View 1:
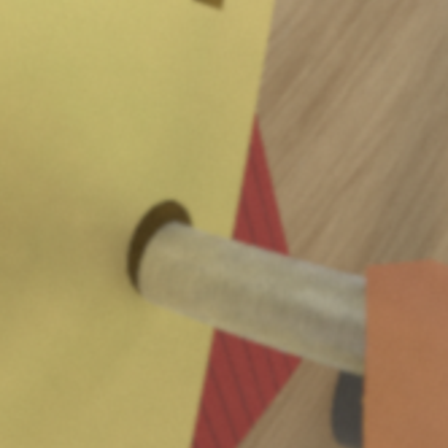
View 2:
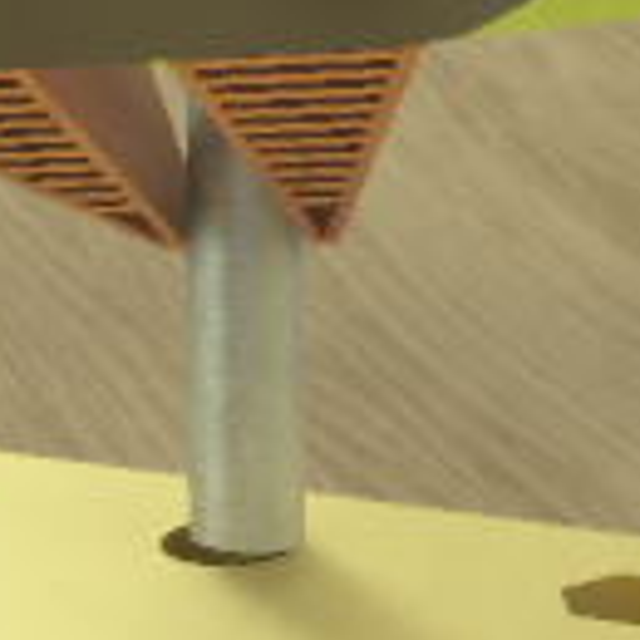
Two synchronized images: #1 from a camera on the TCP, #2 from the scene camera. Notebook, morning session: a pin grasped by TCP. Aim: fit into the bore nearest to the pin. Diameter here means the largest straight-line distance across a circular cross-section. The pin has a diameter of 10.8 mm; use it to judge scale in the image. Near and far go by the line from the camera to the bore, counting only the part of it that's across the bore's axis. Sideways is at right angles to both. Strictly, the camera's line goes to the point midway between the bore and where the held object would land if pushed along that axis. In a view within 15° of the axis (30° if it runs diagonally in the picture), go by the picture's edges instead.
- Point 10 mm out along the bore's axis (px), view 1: (227, 269)

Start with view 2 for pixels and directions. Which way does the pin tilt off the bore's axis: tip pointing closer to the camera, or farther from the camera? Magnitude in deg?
3° closer

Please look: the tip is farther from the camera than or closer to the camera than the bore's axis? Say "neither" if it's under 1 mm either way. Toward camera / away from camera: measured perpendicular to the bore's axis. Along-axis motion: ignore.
neither
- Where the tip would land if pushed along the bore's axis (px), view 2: (247, 543)
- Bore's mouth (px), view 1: (161, 248)
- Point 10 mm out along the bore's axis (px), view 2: (219, 436)
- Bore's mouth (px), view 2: (228, 542)

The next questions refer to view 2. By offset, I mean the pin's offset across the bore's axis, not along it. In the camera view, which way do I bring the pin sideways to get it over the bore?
To the left

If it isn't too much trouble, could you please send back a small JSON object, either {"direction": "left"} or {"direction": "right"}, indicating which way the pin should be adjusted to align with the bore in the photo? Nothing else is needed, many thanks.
{"direction": "left"}
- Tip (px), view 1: (165, 263)
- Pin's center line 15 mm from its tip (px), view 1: (270, 298)
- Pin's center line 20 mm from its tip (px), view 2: (246, 320)

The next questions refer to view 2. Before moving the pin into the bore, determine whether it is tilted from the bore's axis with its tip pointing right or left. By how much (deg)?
4° left

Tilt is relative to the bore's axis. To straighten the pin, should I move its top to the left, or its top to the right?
Top to the left
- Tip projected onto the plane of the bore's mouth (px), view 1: (161, 262)
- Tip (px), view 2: (247, 536)
